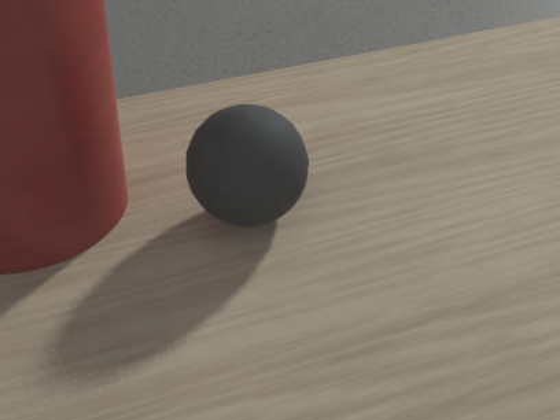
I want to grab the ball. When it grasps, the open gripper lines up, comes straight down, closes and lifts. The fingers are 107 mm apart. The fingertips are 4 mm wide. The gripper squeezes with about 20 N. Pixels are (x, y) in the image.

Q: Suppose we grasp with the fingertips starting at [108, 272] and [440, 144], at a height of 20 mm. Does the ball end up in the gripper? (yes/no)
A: no
